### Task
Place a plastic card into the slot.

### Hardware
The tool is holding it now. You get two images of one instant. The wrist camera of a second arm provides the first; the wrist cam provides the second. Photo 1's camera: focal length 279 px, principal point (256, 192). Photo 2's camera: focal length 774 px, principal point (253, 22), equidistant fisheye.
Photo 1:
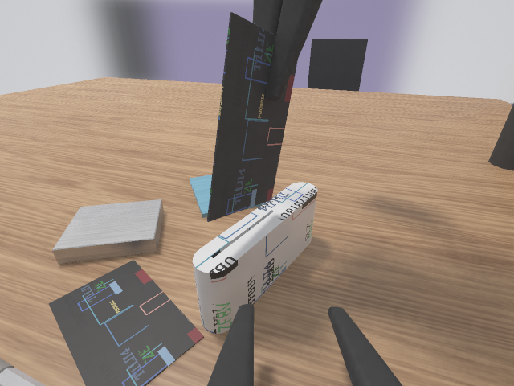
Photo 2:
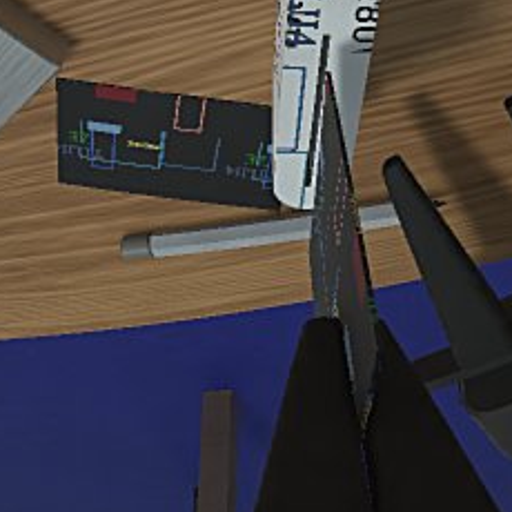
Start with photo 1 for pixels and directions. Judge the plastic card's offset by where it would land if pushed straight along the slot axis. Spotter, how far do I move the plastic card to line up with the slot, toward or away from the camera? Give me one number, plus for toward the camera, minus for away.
-1.5 mm
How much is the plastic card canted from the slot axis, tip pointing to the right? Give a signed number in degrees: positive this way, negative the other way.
-9
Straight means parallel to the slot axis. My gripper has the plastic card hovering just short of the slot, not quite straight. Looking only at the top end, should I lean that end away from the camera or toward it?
Toward the camera.
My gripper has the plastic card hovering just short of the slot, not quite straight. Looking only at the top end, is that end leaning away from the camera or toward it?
Away from the camera.
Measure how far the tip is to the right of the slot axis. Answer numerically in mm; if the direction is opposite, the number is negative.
-1.1
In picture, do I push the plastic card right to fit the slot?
Yes
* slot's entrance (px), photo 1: (246, 231)
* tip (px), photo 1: (243, 209)
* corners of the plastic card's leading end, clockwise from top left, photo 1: (209, 220), (269, 200), (270, 200), (210, 221)
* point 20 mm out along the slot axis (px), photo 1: (245, 201)
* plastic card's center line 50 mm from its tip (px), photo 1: (258, 115)
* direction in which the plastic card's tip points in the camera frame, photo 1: [-0.16, 0.94, 0.32]
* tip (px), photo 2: (318, 168)
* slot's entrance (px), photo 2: (316, 117)
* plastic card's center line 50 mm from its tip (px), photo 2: (337, 309)
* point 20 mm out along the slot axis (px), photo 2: (320, 175)
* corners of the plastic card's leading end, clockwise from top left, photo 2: (325, 75), (329, 75), (312, 247), (309, 247)
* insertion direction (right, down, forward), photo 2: [0.01, -0.60, 0.80]
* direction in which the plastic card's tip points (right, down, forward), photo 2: [0.00, -0.39, 0.92]
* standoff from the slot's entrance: 16.0 mm
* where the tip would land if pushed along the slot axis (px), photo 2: (316, 123)
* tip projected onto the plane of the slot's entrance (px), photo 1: (244, 232)
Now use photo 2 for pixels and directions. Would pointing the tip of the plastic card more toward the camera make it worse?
No
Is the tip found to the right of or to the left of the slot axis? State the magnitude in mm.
left, 0.2 mm
